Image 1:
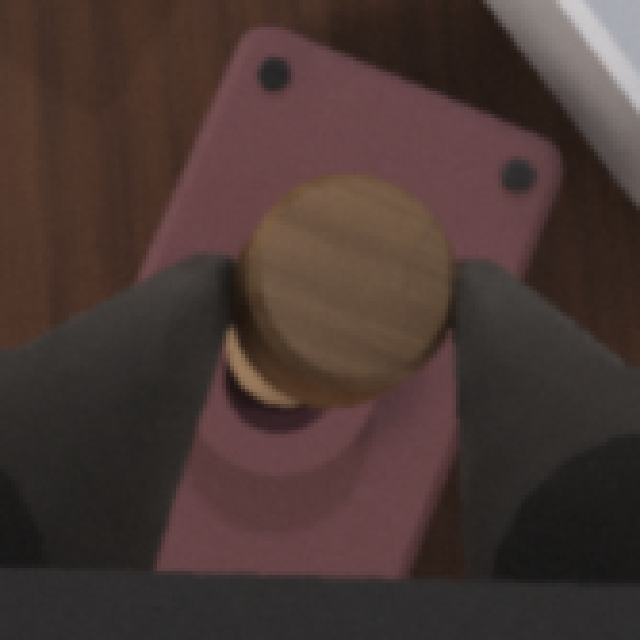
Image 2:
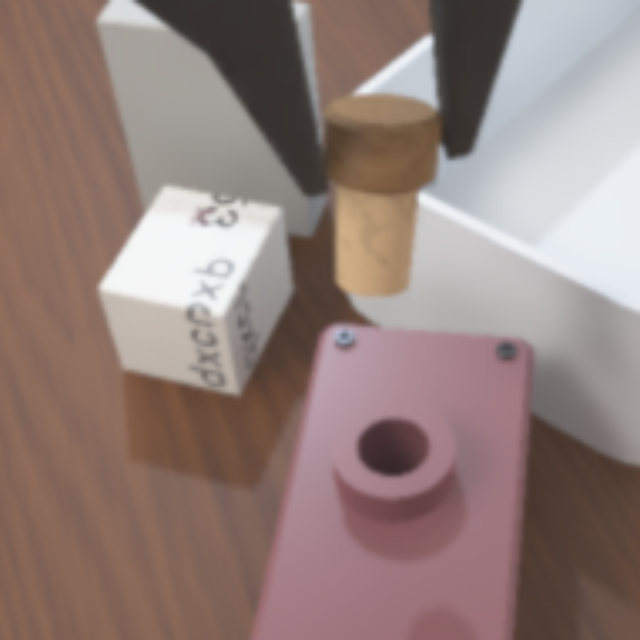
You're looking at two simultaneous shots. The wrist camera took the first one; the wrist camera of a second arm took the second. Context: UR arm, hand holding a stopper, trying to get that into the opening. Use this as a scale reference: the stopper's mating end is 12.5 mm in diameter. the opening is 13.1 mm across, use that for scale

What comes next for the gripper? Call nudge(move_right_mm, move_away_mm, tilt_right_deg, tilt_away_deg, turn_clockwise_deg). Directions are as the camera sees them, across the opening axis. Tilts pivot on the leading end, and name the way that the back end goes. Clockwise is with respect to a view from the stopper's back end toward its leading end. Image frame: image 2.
nudge(1.9, -8.3, -6, -20, 0)
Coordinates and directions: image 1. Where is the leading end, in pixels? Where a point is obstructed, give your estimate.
[286, 341]
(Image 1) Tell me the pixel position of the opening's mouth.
[280, 374]
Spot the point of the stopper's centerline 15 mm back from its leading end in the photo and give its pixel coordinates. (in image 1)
[321, 309]
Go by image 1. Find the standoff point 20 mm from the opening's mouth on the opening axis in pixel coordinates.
[284, 408]
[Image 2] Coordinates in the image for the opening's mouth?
[393, 446]
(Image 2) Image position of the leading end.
[373, 281]
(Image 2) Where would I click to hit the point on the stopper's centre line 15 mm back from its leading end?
[378, 192]
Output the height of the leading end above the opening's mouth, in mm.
33.2
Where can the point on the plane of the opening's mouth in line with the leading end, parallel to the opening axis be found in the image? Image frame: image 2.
[380, 411]
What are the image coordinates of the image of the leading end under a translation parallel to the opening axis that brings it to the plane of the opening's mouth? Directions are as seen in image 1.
[281, 298]
